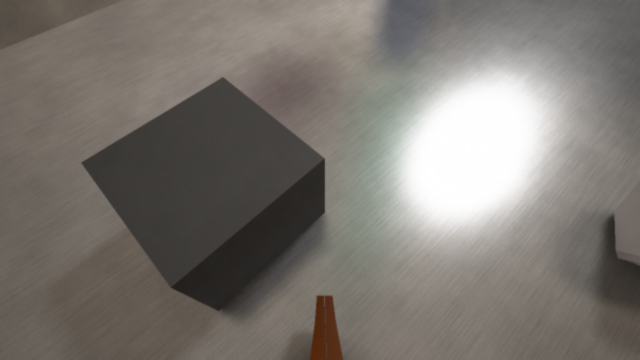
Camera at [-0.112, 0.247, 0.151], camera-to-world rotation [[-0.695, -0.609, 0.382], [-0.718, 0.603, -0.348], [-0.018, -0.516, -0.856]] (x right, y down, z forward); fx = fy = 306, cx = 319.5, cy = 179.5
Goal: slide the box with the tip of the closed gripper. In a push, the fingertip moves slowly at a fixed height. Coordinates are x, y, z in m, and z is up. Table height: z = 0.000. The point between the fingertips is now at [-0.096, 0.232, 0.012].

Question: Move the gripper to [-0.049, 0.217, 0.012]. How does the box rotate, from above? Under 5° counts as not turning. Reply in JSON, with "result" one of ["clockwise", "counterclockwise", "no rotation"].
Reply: {"result": "counterclockwise"}

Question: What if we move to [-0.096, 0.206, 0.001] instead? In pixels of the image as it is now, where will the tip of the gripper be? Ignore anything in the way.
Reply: [363, 268]

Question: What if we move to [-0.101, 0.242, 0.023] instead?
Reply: [315, 328]

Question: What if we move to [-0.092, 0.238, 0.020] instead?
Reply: [307, 305]
